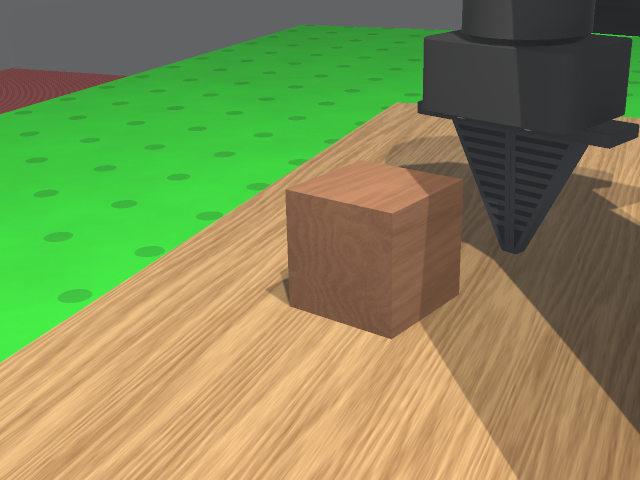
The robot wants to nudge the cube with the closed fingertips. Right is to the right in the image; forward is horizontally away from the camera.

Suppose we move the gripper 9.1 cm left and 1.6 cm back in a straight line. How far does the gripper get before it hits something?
About 4.2 cm
